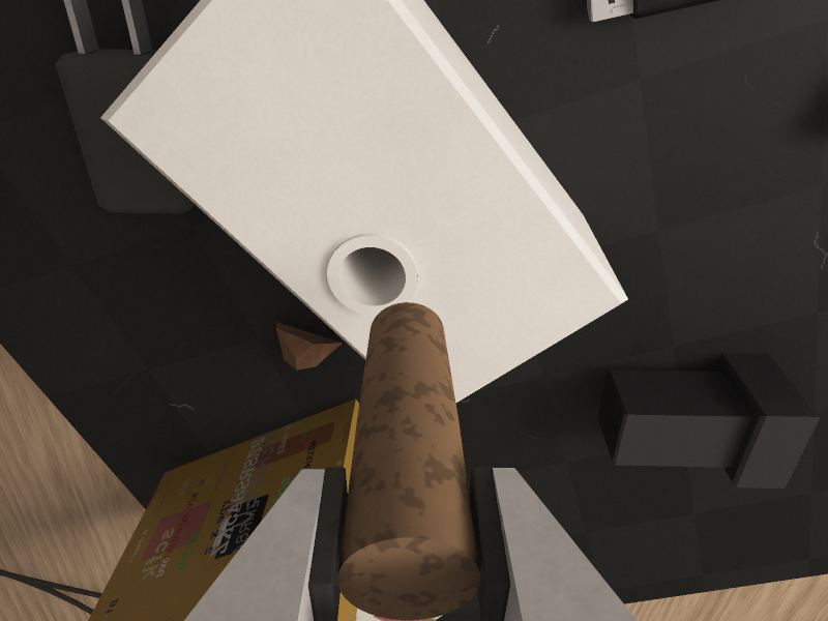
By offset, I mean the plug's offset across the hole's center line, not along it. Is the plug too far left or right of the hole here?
right
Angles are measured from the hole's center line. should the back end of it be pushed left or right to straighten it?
left
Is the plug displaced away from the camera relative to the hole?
No
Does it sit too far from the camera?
No.
